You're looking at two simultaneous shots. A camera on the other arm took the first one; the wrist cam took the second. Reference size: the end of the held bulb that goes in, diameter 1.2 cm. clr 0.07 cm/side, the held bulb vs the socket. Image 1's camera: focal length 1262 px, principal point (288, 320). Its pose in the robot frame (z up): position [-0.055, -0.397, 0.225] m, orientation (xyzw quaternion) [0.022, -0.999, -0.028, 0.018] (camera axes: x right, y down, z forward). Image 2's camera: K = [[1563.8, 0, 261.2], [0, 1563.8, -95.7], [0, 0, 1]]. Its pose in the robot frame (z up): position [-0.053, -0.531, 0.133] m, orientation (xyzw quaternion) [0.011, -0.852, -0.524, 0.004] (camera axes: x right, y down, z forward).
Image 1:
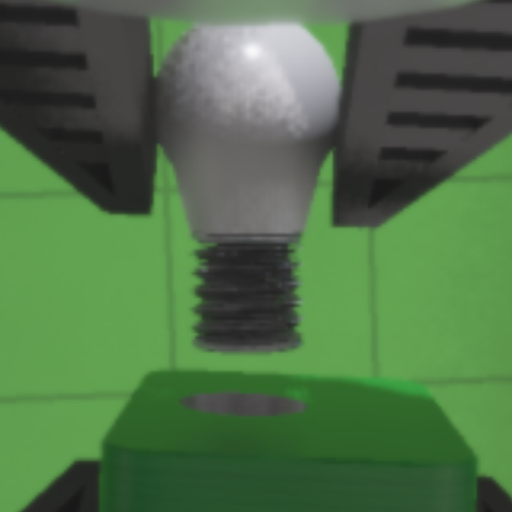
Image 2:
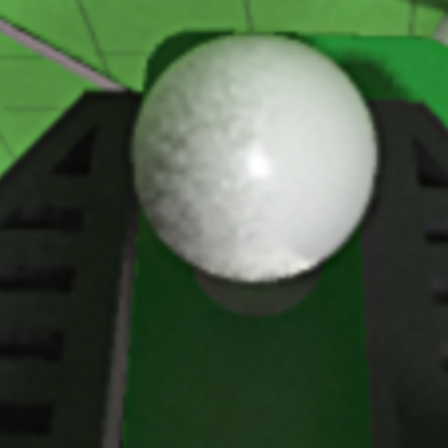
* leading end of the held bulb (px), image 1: (247, 346)
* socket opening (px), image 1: (243, 403)
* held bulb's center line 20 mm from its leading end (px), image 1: (246, 152)
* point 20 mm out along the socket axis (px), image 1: (251, 210)
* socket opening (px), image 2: (257, 246)
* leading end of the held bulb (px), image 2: (260, 220)
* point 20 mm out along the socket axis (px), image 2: (262, 199)
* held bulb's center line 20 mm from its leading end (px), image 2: (255, 169)
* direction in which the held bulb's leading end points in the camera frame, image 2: [0.02, 0.40, 0.92]
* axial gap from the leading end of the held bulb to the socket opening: 5.8 mm
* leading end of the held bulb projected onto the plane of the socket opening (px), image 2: (259, 233)
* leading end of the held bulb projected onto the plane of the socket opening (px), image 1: (244, 401)
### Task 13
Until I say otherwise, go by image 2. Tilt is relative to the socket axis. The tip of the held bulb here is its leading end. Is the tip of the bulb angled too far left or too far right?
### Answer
Too far right
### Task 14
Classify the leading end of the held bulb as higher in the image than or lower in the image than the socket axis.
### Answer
higher
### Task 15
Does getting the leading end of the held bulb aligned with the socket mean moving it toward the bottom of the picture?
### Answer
yes
